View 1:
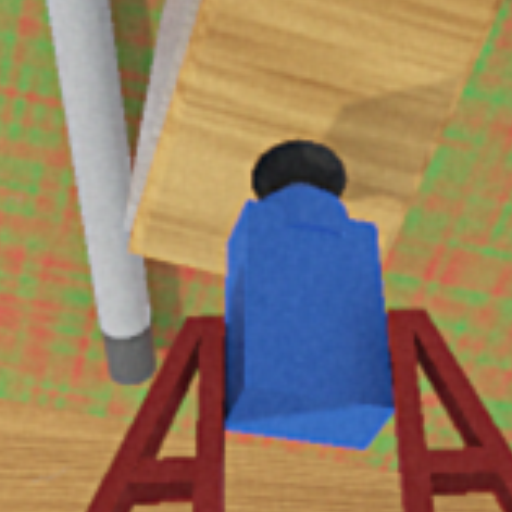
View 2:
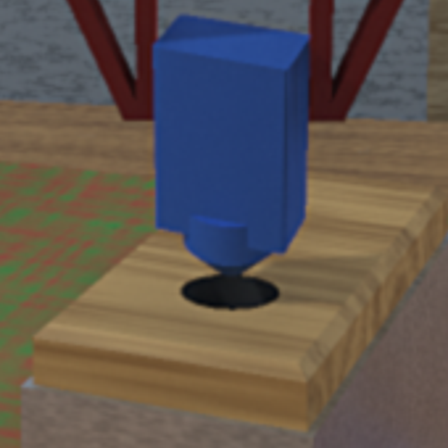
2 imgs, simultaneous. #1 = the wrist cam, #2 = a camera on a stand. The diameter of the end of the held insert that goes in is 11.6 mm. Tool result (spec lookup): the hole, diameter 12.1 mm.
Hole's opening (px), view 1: (298, 179)
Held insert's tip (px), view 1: (299, 196)
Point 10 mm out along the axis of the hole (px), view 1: (300, 228)
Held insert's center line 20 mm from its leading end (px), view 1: (304, 334)
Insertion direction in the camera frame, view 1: [-0.01, -0.51, 0.86]
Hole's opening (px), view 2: (230, 291)
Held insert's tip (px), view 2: (230, 263)
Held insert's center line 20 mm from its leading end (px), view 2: (231, 119)
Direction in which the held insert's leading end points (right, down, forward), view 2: [0.02, 0.92, 0.38]
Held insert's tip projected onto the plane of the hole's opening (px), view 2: (230, 291)
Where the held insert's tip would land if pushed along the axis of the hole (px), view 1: (299, 179)
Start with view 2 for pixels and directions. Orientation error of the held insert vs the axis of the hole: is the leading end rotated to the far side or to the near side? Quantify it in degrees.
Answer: 14° to the far side
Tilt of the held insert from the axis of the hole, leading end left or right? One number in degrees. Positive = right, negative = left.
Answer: 0
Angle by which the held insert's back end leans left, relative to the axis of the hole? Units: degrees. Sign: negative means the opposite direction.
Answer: 0
